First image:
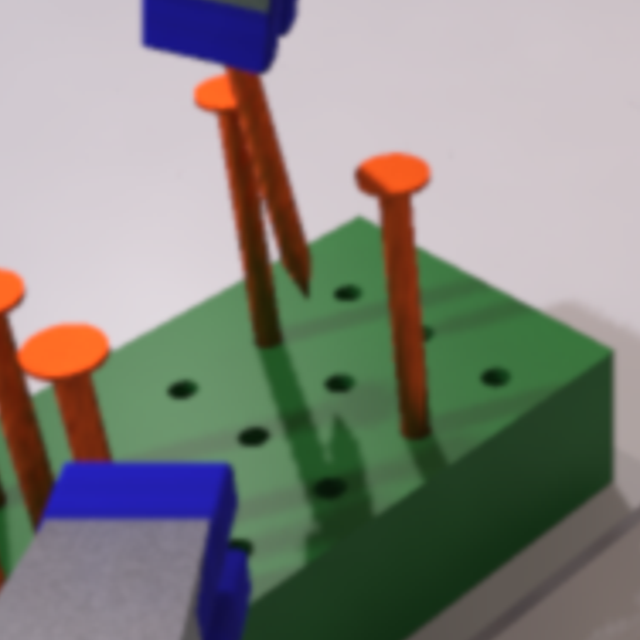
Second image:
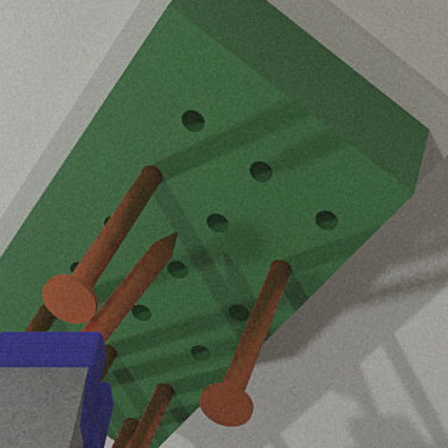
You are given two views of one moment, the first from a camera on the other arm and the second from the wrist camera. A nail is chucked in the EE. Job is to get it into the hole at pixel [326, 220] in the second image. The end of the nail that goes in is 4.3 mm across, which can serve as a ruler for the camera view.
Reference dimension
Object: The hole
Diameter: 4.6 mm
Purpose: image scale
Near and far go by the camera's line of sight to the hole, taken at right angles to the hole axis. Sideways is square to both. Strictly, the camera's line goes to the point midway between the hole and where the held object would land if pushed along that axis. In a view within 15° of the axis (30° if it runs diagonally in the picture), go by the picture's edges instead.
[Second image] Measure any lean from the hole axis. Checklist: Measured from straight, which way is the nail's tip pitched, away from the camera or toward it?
The tip is pitched 3° toward the camera.
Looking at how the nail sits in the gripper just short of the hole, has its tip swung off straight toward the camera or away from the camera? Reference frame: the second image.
Its tip has swung 3° toward the camera.
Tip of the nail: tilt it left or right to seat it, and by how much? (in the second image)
Left by 6°
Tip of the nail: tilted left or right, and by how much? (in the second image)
Right by 6°
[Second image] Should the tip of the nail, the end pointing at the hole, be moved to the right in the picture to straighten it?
No
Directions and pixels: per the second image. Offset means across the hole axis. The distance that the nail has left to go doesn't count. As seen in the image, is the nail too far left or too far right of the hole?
Too far left
